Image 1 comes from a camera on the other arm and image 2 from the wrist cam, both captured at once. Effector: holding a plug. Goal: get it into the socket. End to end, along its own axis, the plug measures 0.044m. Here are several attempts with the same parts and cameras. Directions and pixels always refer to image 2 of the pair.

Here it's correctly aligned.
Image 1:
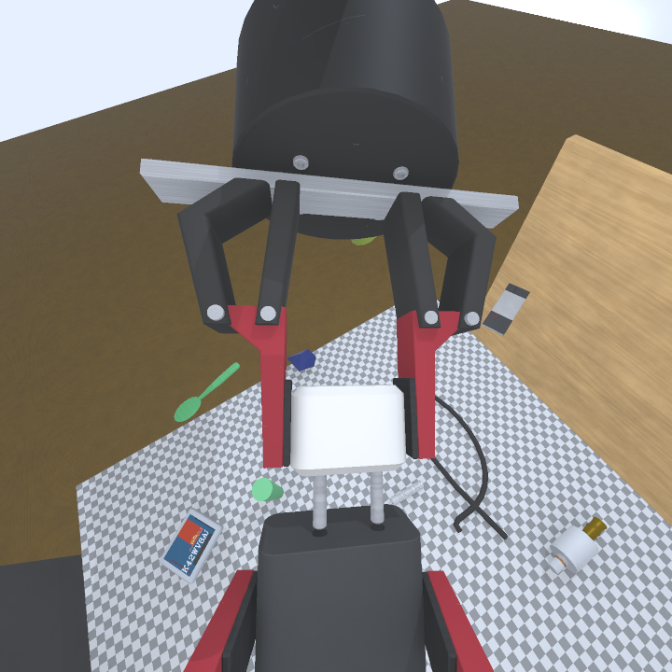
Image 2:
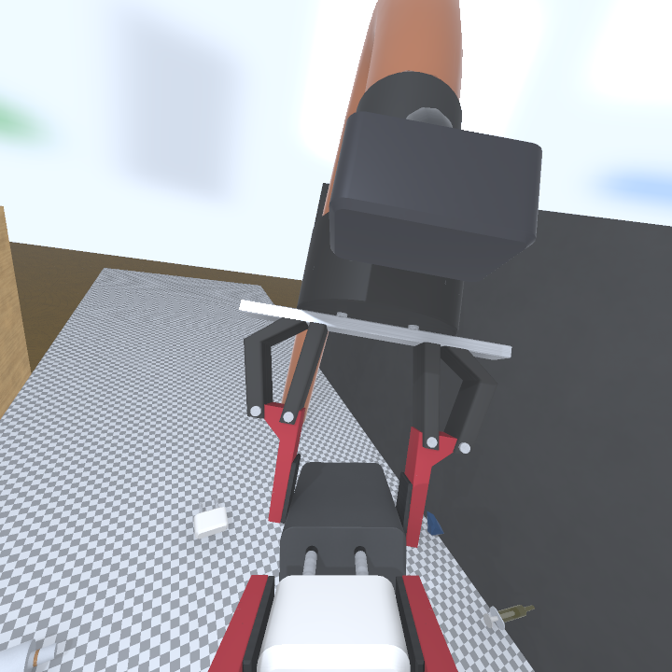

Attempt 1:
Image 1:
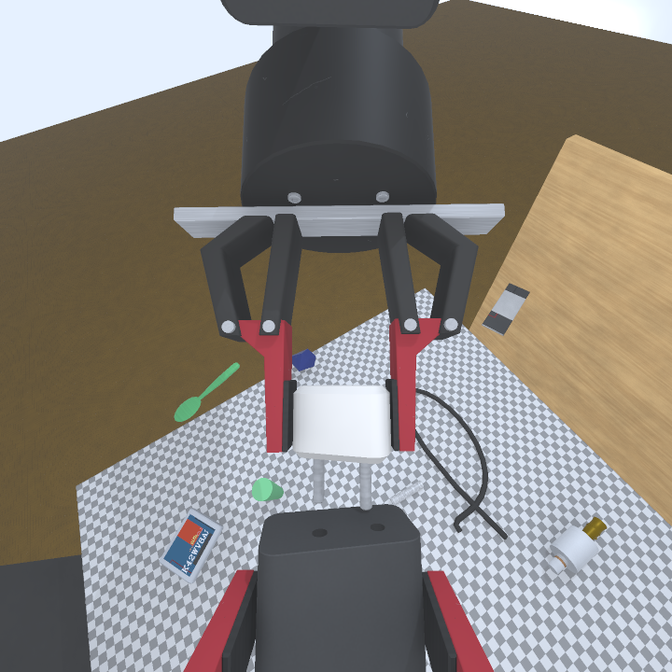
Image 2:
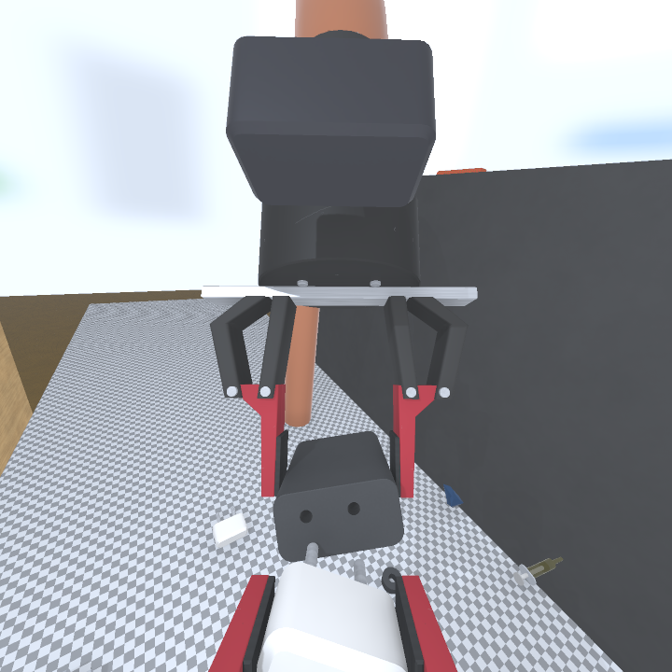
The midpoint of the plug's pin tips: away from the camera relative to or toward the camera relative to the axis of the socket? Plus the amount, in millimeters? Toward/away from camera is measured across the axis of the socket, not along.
away, 15.6 mm
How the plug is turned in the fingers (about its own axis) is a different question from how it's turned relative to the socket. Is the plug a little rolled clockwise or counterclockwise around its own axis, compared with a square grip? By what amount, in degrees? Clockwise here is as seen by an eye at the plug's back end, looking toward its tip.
clockwise, 19 degrees
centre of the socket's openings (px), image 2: [330, 512]
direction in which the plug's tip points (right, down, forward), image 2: [-0.02, 0.02, 1.00]

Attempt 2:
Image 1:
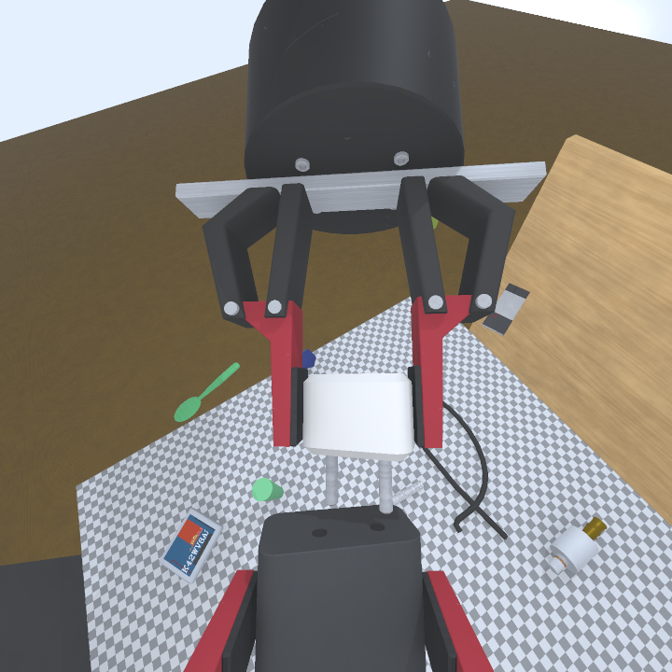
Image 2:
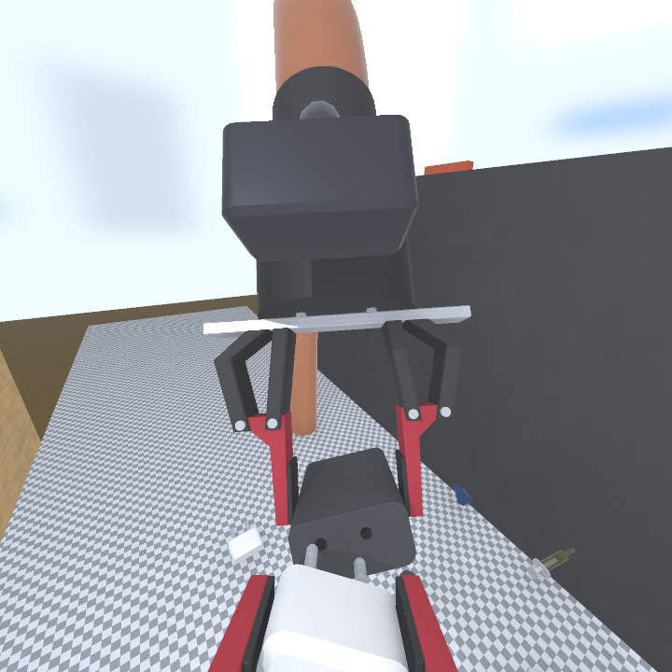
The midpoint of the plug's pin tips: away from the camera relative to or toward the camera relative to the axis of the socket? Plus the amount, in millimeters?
away, 2.5 mm
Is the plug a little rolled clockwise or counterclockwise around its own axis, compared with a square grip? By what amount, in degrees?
clockwise, 15 degrees
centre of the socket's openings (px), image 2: [343, 538]
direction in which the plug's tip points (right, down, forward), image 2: [-0.02, 0.02, 1.00]

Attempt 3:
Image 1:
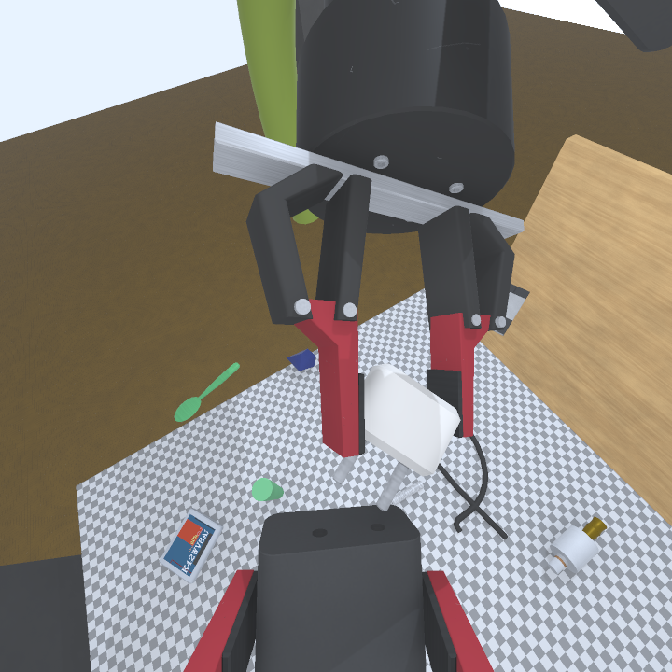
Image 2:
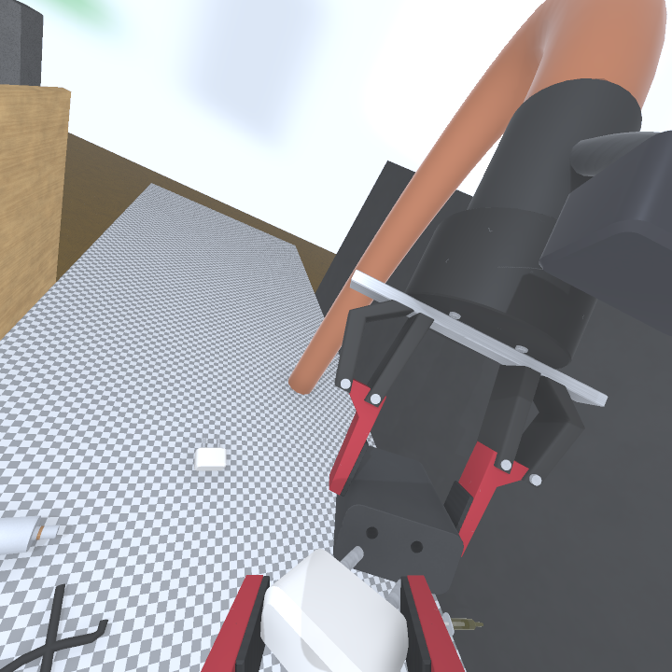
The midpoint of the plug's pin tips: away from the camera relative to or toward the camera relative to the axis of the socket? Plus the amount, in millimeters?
away, 3.5 mm
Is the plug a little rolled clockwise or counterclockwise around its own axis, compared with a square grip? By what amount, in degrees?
clockwise, 17 degrees
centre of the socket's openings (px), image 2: [394, 540]
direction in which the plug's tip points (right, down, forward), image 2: [0.53, 0.11, 0.84]

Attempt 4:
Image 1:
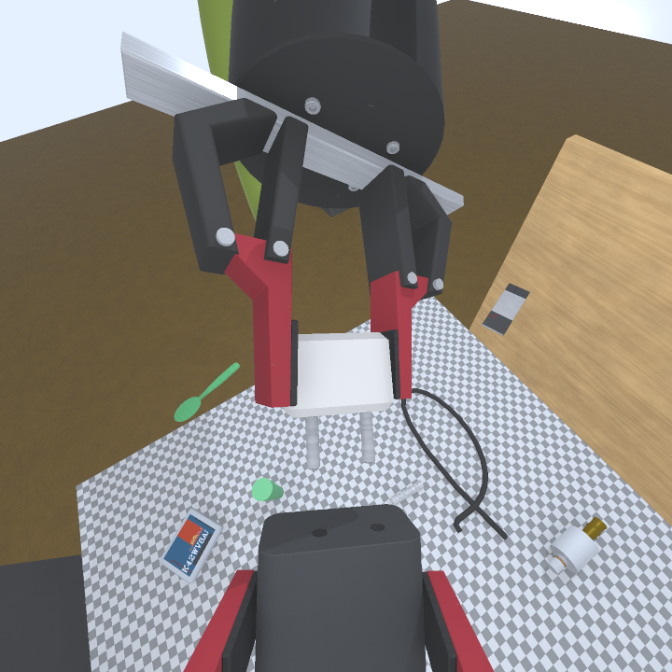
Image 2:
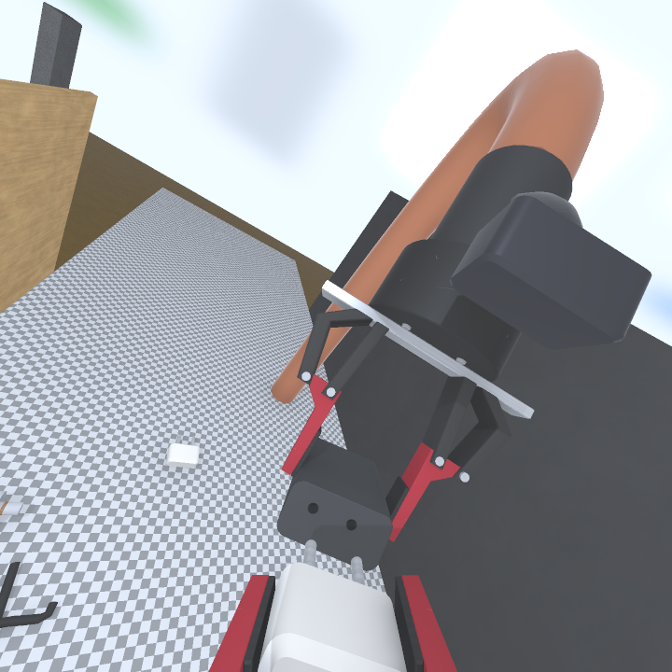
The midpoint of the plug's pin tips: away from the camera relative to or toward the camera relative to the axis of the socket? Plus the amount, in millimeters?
away, 2.2 mm
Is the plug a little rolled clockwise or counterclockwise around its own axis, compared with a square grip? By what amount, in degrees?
clockwise, 21 degrees
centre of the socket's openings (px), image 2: [332, 516]
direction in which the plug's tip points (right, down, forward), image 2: [-0.04, -0.03, 1.00]
